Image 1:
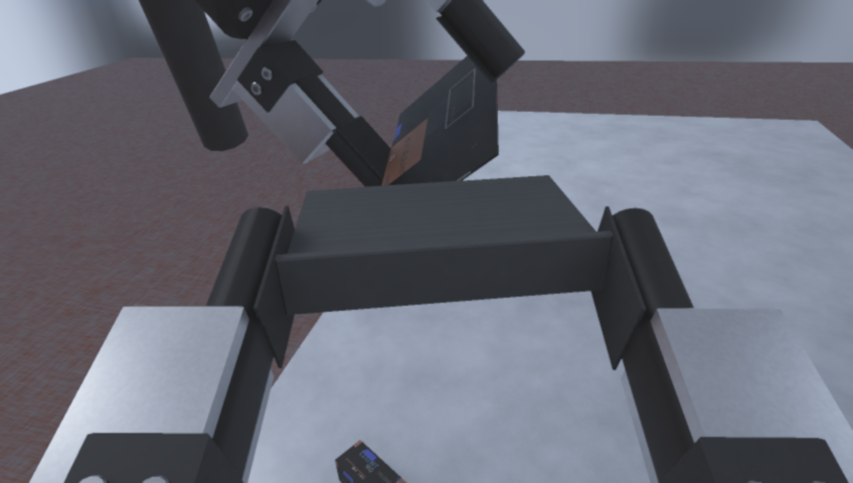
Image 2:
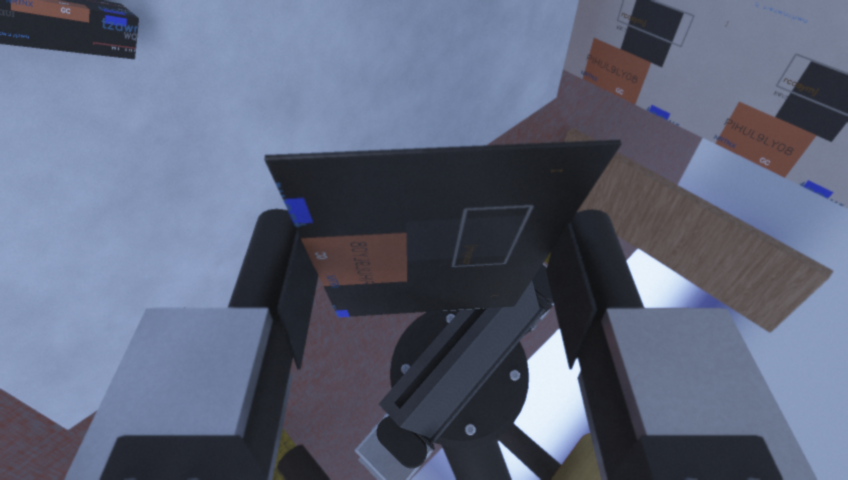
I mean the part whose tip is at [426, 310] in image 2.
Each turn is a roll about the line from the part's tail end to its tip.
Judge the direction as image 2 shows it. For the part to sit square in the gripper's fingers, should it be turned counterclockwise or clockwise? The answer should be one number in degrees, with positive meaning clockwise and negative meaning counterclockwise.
4

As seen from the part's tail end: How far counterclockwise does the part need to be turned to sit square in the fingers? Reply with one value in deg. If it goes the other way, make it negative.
-4
